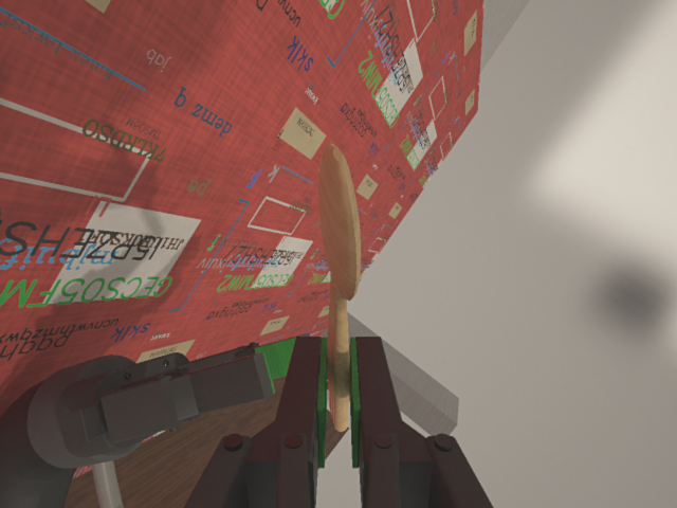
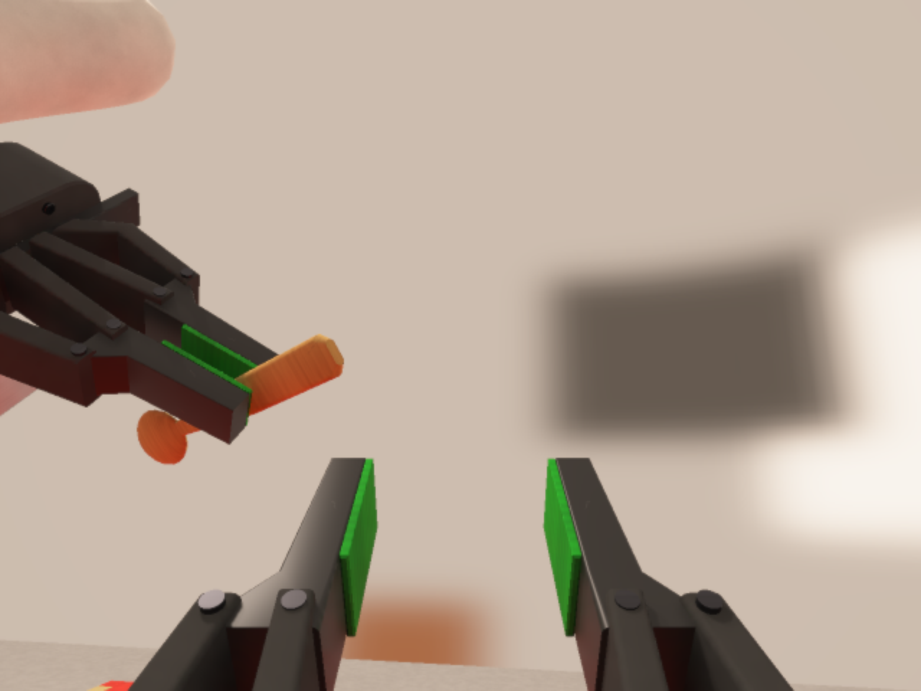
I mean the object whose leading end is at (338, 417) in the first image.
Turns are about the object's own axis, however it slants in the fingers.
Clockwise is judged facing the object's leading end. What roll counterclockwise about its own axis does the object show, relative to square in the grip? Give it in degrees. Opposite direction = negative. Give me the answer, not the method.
-15
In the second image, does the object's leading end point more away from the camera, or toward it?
toward
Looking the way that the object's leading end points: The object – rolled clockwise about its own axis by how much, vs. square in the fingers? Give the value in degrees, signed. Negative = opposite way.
-15
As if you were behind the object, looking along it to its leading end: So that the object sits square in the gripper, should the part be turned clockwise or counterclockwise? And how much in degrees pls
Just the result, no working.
15° clockwise
